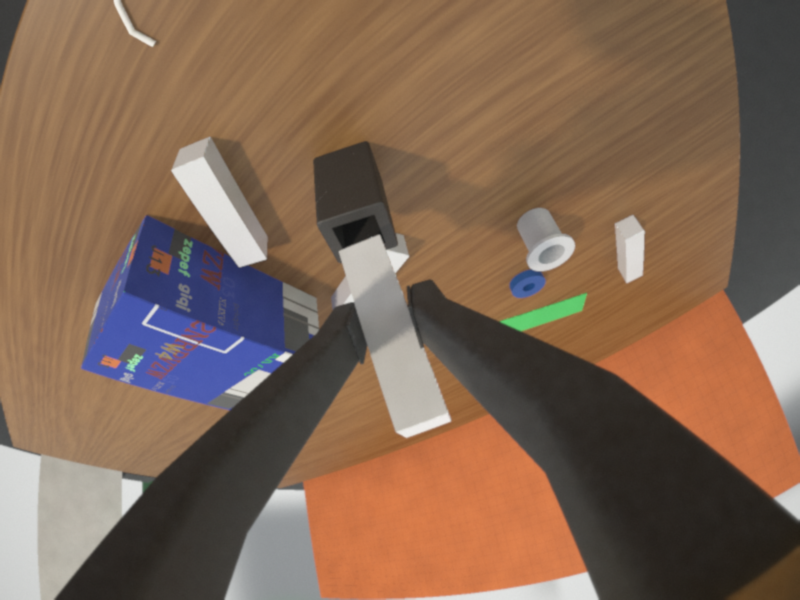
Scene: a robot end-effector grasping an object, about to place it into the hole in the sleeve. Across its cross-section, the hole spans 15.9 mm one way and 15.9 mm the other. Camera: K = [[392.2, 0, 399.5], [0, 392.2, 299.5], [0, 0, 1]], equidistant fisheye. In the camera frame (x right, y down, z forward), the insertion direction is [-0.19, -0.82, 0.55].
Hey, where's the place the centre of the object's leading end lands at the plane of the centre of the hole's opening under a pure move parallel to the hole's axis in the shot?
(361, 235)
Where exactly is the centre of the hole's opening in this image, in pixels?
(359, 235)
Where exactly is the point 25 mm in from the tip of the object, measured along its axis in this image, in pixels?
(385, 314)
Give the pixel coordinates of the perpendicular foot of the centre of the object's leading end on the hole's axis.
(362, 254)
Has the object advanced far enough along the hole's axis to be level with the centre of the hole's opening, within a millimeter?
No
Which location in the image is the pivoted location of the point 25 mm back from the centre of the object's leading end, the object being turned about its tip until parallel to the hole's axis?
(375, 313)
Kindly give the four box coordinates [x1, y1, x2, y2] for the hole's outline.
[331, 214, 385, 255]
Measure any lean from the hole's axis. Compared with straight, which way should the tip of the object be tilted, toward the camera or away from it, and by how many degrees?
Away from the camera, 5°
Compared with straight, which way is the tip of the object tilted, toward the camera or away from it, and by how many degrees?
Toward the camera, 5°
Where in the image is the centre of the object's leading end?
(364, 253)
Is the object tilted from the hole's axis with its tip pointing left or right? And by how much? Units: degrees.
7° left
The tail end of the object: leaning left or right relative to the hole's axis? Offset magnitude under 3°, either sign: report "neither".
Right
